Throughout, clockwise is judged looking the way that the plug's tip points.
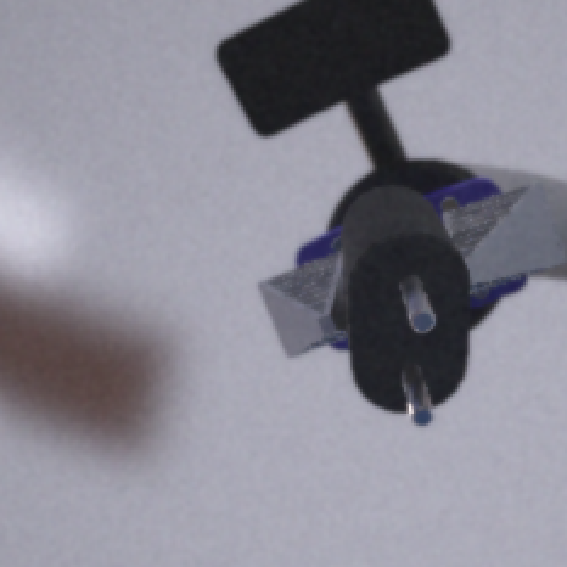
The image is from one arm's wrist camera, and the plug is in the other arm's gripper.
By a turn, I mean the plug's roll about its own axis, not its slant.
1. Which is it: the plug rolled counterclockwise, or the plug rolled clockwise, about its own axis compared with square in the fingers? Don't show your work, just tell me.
Counterclockwise
